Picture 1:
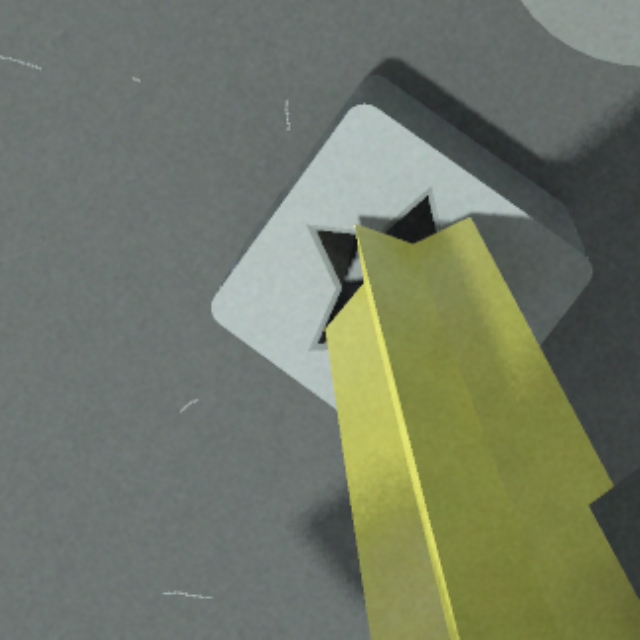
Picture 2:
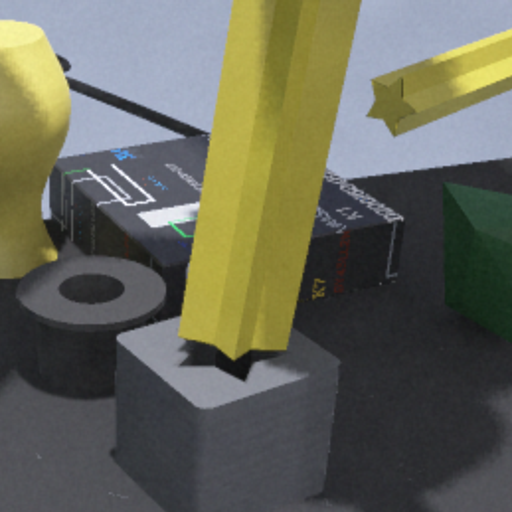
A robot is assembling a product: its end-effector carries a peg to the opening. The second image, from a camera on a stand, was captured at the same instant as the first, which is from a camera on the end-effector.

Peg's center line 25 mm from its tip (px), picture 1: (440, 366)
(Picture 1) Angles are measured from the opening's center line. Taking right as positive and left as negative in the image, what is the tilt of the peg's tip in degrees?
-7°
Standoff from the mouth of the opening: 1.7 mm
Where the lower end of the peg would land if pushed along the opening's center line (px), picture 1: (415, 291)
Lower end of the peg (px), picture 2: (231, 338)
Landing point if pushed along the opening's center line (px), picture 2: (230, 344)
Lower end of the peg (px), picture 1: (415, 294)
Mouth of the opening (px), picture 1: (397, 289)
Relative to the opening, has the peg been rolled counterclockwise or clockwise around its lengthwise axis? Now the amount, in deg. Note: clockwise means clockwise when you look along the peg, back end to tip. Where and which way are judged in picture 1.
Clockwise, 16°
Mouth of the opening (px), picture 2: (226, 349)
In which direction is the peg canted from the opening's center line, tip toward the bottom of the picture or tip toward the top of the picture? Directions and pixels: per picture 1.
Up
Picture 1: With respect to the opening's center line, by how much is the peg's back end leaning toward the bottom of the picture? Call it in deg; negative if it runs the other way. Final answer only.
+4
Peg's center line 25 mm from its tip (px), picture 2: (251, 230)
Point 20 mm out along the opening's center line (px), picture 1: (392, 332)
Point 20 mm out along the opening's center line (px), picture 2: (232, 267)
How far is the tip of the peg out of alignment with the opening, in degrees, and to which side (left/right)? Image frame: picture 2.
6 degrees, left
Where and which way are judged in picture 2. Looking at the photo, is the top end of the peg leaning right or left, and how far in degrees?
Right, 6°
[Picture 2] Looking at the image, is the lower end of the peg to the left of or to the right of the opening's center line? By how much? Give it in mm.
Right, 0.8 mm
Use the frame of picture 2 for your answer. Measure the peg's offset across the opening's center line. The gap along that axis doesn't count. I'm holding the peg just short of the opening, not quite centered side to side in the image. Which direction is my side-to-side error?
Rightward.
